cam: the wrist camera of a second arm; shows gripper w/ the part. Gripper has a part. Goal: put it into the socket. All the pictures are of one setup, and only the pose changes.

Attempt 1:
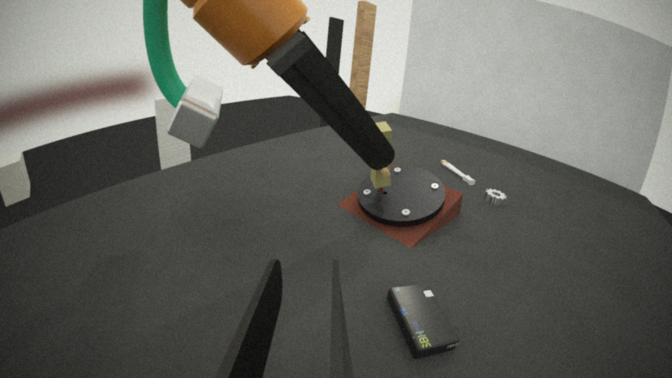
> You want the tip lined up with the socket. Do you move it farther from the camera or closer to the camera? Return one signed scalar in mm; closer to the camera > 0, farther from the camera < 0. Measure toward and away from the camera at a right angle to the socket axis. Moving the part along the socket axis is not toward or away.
-1.3
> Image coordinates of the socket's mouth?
x=382, y=191
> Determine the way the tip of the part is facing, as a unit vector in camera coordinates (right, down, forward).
[0.10, 0.77, 0.63]

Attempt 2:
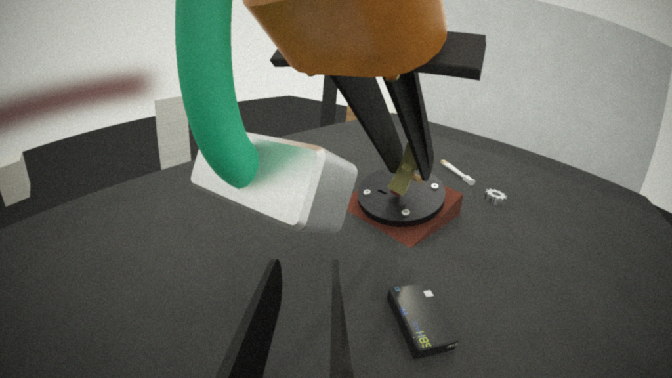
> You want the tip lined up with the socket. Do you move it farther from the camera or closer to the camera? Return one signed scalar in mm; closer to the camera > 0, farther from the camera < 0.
-5.0
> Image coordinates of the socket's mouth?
x=382, y=191
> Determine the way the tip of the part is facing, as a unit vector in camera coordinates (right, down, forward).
[-0.14, 0.61, 0.78]

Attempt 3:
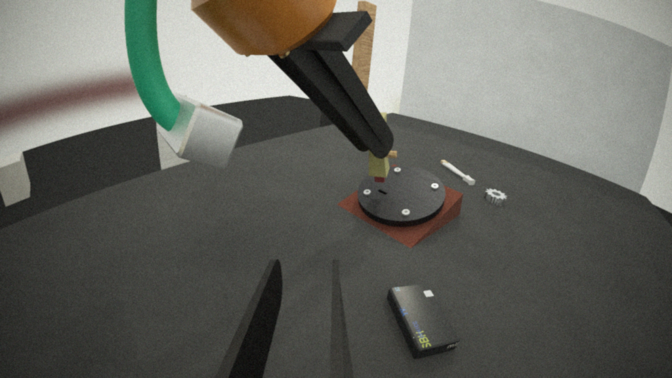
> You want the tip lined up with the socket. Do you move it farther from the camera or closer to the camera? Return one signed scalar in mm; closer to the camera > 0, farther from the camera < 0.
+2.5
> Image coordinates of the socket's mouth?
x=382, y=191
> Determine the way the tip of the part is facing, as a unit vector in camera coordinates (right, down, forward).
[0.13, 0.79, 0.60]

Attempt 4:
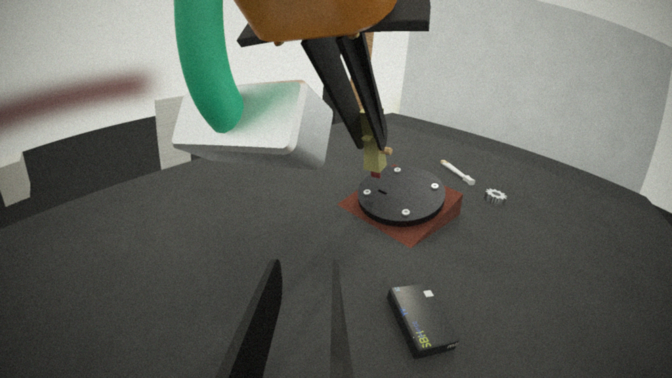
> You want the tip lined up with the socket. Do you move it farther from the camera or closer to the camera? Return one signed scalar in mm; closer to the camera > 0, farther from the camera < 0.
+5.2
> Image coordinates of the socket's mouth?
x=382, y=191
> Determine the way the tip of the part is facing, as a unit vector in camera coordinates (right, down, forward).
[0.13, 0.81, 0.57]
